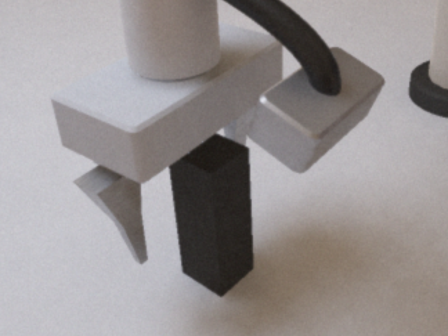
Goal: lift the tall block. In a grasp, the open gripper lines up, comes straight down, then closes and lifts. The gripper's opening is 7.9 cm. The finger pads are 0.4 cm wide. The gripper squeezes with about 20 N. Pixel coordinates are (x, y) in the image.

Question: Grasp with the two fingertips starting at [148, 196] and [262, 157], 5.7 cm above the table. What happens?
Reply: A finger catches its edge, and pushes it aside.
